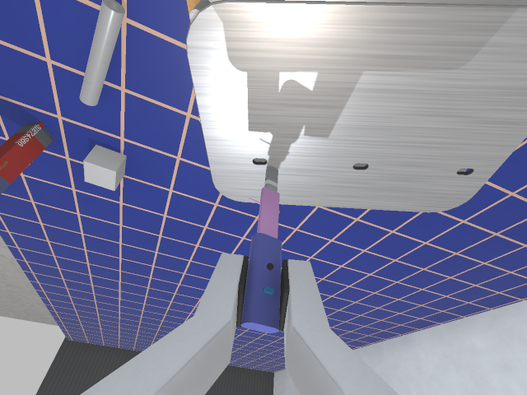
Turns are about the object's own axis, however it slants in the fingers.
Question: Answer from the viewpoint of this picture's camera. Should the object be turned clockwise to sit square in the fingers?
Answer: No
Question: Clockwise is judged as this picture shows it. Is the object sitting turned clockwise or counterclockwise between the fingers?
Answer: Clockwise
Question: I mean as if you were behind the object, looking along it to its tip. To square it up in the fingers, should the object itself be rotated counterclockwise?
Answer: Yes
